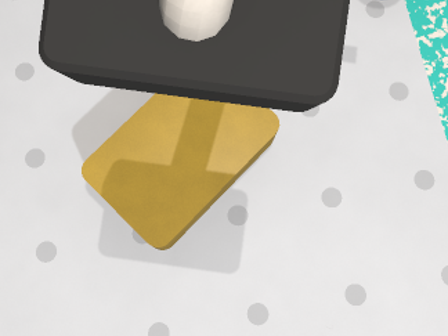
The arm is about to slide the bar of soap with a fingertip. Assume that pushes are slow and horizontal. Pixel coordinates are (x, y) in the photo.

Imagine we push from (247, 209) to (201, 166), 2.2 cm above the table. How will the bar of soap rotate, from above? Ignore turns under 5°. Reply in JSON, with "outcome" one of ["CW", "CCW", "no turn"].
{"outcome": "no turn"}
